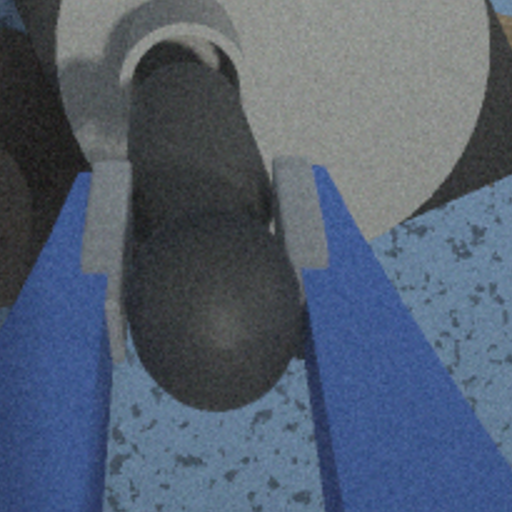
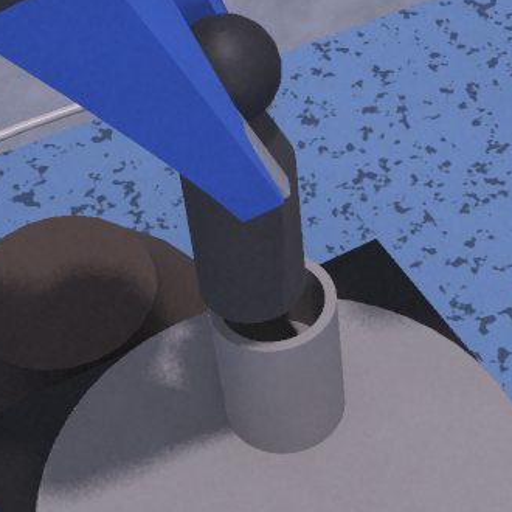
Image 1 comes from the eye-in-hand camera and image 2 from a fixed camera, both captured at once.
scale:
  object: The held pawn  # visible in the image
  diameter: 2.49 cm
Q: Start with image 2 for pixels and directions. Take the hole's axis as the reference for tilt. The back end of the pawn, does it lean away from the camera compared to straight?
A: No
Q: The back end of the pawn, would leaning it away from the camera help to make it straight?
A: Yes
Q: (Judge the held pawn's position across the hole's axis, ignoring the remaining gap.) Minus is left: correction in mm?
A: 4 mm
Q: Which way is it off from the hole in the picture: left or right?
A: Left
